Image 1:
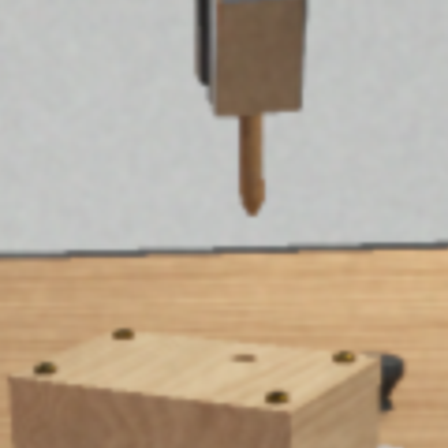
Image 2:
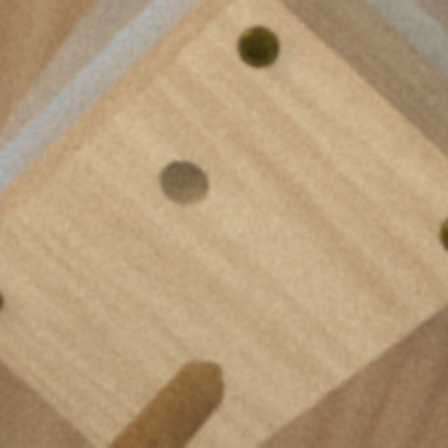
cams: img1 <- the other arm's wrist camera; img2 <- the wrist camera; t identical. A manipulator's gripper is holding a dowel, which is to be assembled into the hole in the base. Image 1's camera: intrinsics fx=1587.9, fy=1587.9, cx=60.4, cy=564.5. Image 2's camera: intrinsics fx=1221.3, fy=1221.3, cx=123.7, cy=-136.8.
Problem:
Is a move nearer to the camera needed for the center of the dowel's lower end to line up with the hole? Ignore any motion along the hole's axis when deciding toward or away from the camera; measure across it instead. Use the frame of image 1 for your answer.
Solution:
No
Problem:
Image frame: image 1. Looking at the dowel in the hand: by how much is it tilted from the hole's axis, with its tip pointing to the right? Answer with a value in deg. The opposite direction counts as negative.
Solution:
+1
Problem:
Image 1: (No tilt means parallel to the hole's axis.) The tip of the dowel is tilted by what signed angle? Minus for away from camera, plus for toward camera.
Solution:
+18°
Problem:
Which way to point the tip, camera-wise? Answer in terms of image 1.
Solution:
Away from the camera.
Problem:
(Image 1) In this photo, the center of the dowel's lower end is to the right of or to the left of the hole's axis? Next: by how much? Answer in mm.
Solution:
Right, 2 mm
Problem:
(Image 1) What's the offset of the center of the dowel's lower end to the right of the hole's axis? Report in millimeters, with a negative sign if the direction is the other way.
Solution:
+2
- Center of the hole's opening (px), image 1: (243, 358)
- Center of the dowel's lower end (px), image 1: (252, 216)
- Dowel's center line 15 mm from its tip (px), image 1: (250, 137)
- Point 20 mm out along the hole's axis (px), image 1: (243, 261)
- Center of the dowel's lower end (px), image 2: (215, 369)
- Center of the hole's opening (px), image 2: (184, 183)
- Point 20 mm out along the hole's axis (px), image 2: (144, 283)
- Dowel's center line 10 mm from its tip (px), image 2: (161, 430)
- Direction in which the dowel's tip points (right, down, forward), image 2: [0.53, -0.19, 0.83]
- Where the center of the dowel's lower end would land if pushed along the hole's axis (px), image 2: (262, 197)
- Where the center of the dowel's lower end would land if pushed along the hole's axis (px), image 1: (252, 370)
